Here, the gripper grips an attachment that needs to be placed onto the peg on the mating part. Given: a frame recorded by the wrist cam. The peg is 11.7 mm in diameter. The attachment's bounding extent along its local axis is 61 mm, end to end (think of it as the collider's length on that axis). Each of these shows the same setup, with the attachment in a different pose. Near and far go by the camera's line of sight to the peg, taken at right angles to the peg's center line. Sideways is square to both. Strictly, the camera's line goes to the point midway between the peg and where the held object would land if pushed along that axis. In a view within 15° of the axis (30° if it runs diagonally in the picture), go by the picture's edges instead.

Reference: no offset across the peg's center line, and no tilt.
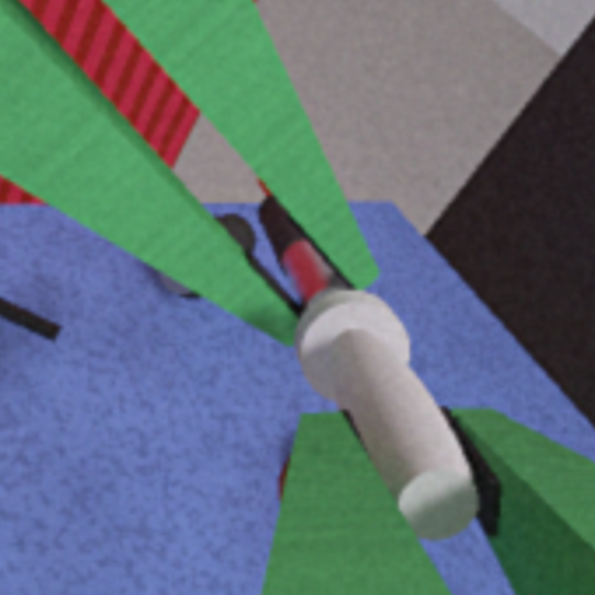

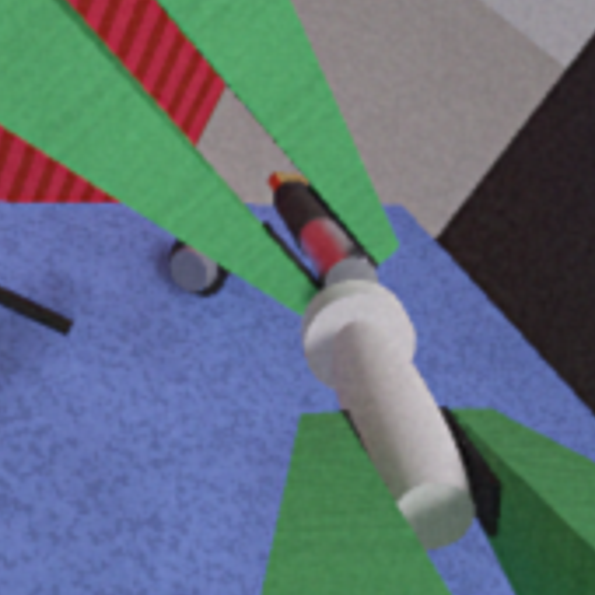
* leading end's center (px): [352, 328]

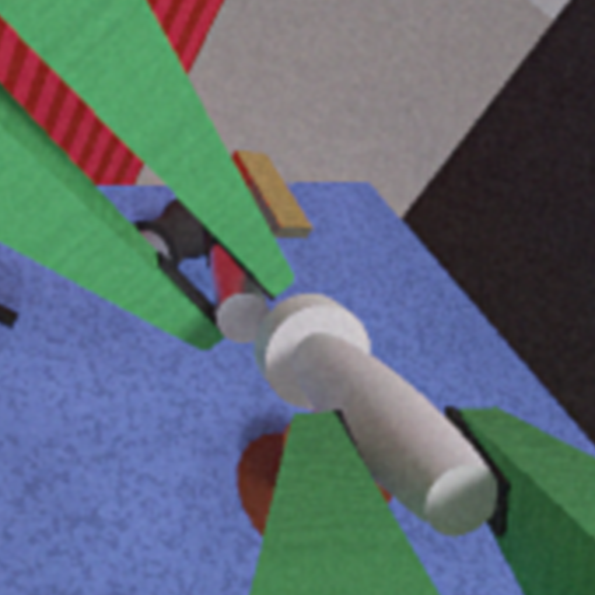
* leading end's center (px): [303, 343]
